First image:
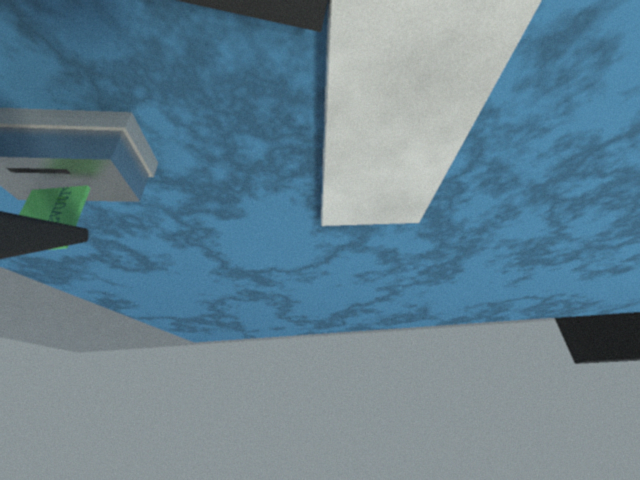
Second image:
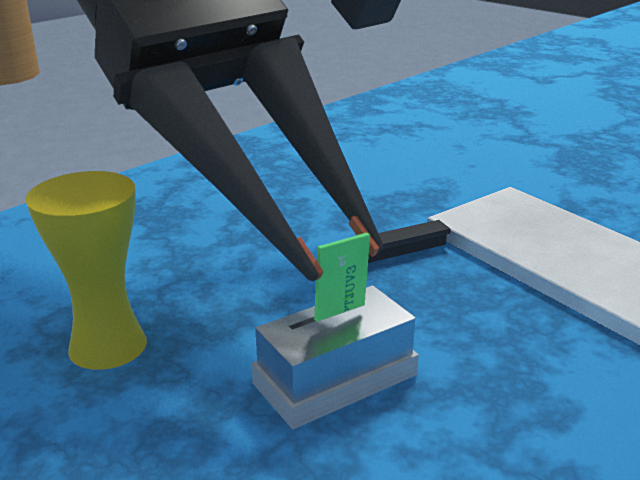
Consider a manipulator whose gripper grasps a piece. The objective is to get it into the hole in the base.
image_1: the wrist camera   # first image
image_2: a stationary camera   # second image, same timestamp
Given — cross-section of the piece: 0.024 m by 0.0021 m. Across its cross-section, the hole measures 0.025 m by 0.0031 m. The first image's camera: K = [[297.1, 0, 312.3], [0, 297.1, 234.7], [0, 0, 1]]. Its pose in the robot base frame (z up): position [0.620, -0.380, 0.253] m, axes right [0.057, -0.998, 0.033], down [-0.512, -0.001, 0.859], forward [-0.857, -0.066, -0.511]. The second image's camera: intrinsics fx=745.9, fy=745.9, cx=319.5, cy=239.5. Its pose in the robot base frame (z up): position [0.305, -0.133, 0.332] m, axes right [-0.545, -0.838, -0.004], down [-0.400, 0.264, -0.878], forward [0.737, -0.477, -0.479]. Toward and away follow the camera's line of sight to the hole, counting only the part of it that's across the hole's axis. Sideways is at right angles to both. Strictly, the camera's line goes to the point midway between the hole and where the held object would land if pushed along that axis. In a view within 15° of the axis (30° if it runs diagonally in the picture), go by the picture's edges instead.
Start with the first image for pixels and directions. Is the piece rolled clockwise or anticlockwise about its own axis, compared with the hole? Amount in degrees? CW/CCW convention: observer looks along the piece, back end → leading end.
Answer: Anticlockwise, 3.7 degrees

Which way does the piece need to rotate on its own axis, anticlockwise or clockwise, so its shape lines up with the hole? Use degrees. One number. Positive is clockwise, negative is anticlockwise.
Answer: 3.7

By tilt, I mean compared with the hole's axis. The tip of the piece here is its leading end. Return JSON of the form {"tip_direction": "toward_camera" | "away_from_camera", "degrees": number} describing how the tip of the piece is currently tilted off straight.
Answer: {"tip_direction": "away_from_camera", "degrees": 4.3}
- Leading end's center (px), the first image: [61, 188]
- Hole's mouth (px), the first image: [39, 170]
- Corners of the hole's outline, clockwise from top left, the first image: [5, 167], [66, 169], [71, 173], [11, 172]
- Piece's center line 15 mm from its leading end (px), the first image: [49, 215]
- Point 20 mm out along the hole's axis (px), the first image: [17, 207]
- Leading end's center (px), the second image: [339, 312]
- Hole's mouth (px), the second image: [316, 318]
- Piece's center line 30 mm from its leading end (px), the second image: [343, 244]
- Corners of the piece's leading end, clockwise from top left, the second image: [314, 319], [361, 303], [364, 305], [317, 322]
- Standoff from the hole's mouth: 4.2 mm
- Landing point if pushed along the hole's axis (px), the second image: [339, 321]
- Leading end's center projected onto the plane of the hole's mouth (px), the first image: [65, 181]

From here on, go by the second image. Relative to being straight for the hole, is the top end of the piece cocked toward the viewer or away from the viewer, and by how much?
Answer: Away from the viewer, 3.9°
